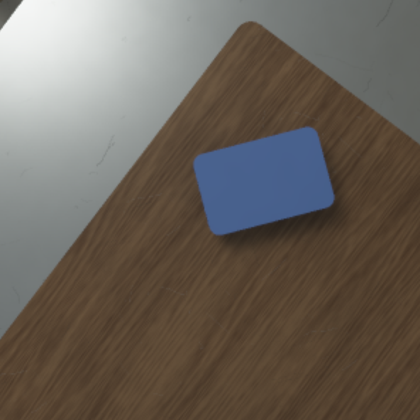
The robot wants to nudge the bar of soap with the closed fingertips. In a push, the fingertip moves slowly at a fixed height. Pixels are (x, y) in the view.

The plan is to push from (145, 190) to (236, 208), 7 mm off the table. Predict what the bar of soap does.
It slides, and turns counterclockwise by about 15° (seen from above).
